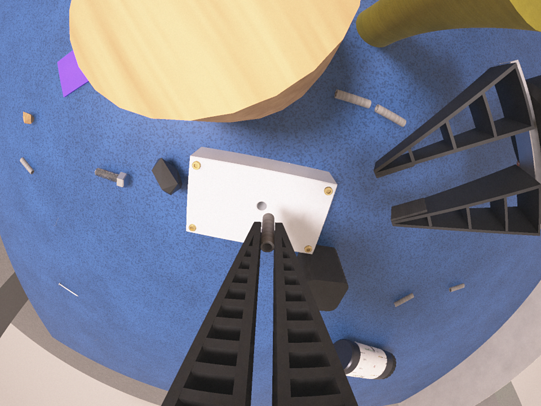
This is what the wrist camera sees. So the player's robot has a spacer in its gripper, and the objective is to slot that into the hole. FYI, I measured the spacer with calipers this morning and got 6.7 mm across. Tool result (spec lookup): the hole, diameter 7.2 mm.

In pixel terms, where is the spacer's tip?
[268, 218]
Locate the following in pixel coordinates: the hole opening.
[261, 206]
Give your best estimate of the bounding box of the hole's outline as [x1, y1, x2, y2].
[256, 202, 266, 211]
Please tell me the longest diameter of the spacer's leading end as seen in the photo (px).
12 px
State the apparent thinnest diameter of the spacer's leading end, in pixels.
10 px
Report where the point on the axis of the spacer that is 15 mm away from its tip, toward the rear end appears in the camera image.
[267, 232]
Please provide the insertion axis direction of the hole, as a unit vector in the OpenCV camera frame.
[0.02, -0.45, 0.89]
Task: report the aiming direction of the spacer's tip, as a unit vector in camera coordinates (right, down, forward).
[0.02, -0.46, 0.89]
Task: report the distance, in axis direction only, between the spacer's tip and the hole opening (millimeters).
32.1 mm
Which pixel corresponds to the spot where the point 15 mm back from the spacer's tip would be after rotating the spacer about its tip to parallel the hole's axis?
[267, 232]
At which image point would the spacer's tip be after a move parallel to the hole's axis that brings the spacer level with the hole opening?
[269, 194]
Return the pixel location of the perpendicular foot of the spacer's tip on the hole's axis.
[259, 231]
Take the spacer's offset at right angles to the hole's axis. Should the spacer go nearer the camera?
No
